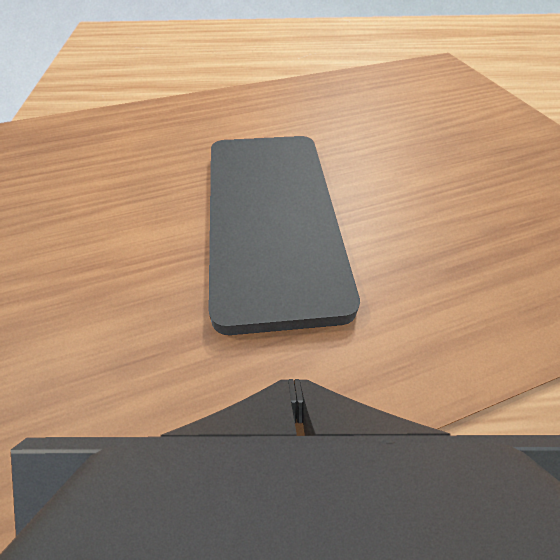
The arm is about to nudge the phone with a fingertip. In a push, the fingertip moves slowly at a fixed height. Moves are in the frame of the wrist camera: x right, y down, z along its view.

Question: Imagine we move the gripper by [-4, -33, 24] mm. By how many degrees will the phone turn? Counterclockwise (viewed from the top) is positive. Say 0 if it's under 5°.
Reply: 0

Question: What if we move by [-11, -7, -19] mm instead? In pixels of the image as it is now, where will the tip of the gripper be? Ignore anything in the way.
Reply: [261, 384]

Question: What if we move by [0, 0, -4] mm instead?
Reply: [294, 392]

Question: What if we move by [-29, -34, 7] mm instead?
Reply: [220, 299]
